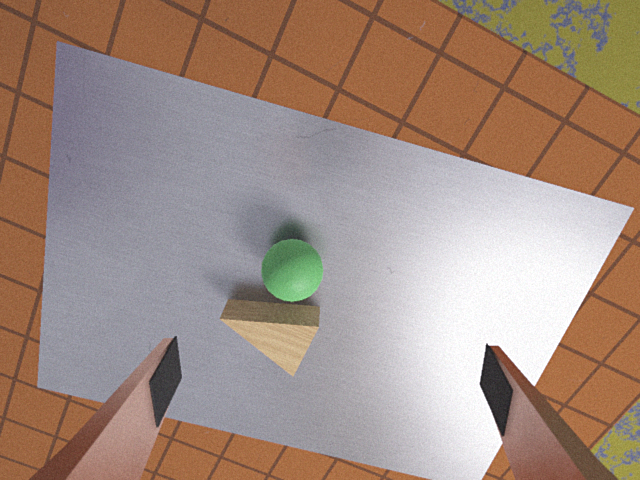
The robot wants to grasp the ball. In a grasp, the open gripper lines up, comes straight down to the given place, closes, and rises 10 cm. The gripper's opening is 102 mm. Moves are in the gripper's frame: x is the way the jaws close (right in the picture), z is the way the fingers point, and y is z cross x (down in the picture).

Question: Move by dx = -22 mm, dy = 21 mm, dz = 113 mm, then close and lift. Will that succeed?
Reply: Yes
